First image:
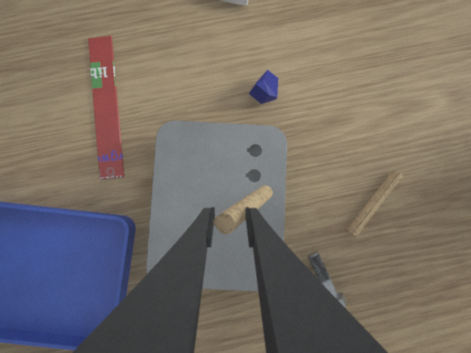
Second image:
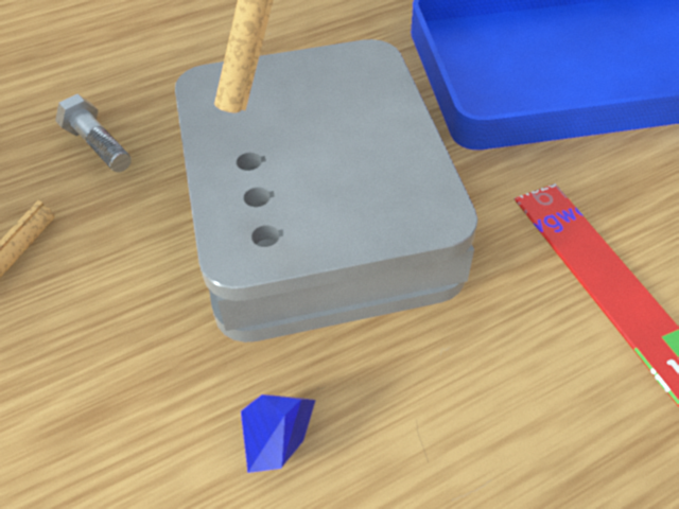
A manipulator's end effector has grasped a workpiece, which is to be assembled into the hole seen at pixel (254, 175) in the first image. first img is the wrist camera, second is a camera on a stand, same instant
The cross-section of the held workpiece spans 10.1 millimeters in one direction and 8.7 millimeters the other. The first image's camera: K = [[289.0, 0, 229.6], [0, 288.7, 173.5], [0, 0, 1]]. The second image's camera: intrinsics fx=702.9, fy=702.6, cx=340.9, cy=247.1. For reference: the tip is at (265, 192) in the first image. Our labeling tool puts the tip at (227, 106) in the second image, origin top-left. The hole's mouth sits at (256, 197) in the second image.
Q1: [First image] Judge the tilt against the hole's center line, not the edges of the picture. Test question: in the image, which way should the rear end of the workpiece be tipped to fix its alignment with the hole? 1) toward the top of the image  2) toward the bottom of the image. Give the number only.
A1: 1
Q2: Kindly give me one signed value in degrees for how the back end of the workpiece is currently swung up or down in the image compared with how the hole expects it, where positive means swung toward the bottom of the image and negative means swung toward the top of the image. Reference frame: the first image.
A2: +13°
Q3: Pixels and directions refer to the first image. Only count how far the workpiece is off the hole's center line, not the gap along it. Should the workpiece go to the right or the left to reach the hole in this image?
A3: The left
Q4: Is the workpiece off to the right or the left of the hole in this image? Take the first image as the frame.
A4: The right
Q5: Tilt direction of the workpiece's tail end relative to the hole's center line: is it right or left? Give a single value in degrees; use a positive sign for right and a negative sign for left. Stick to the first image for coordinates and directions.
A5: -23
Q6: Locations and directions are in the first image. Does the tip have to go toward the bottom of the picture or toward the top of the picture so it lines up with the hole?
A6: up
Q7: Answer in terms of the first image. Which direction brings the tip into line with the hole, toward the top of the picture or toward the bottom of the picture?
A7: up
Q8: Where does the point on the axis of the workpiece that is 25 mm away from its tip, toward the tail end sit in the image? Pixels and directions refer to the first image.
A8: (253, 201)
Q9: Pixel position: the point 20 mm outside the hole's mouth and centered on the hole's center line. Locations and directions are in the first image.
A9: (257, 172)
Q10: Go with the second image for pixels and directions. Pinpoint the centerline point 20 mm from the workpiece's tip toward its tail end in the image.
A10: (241, 47)
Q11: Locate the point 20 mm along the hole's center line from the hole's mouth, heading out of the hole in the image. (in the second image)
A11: (250, 155)
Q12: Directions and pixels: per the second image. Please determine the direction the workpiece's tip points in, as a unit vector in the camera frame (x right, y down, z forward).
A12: [-0.30, 0.81, 0.50]
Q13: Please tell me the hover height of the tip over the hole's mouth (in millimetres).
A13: 31.0
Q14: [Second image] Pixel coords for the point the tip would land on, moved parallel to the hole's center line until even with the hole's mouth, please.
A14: (240, 173)
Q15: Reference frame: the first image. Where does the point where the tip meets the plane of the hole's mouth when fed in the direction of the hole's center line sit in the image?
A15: (259, 193)
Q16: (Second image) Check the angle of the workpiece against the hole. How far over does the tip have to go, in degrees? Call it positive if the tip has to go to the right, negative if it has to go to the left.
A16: +22°
